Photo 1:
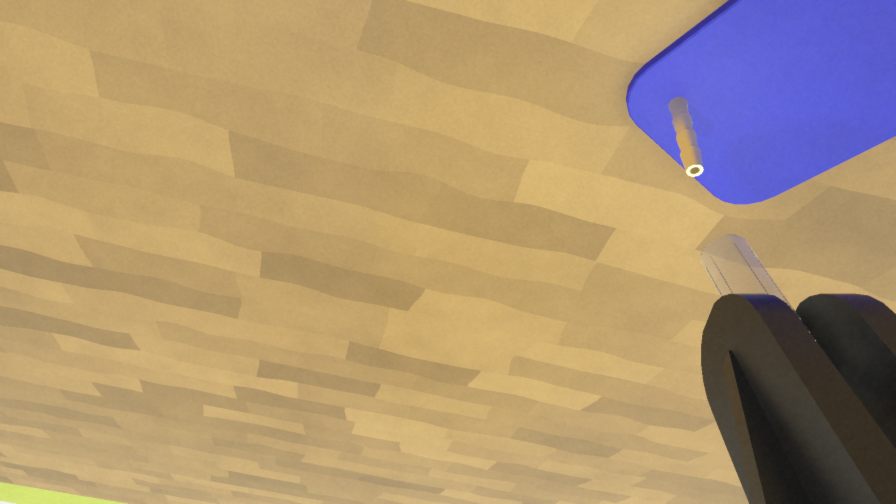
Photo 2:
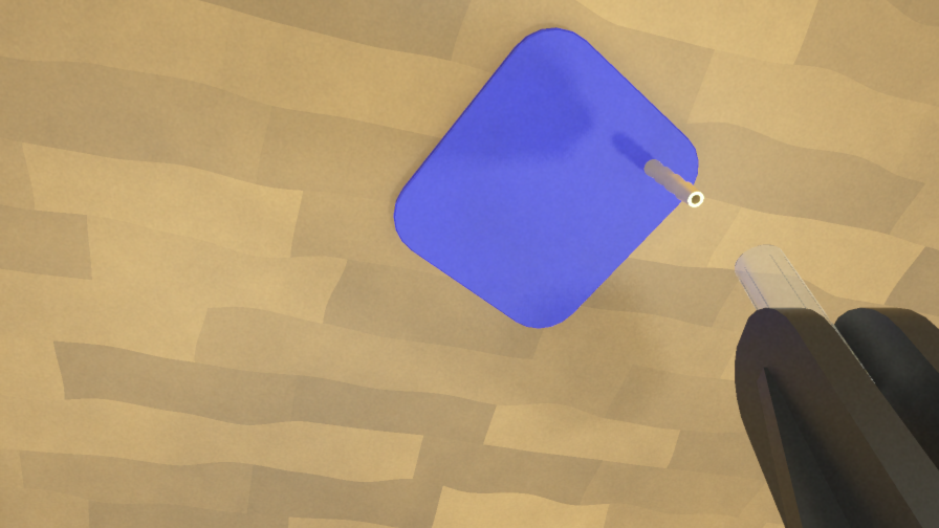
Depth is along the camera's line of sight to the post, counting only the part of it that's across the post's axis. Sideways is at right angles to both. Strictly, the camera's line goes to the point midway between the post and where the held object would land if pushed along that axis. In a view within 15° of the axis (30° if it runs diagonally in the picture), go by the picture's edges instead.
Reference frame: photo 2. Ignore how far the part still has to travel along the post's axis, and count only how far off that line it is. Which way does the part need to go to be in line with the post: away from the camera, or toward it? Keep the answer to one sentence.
It needs to go toward the camera.
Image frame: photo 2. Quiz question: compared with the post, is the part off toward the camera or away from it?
Away from it
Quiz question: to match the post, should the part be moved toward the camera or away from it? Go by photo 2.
Toward it
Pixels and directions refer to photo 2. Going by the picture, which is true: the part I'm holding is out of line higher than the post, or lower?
lower
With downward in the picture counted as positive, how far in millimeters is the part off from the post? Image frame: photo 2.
+2.2 mm
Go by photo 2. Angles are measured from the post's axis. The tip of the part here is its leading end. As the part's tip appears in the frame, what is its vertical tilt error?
Tip tilted up
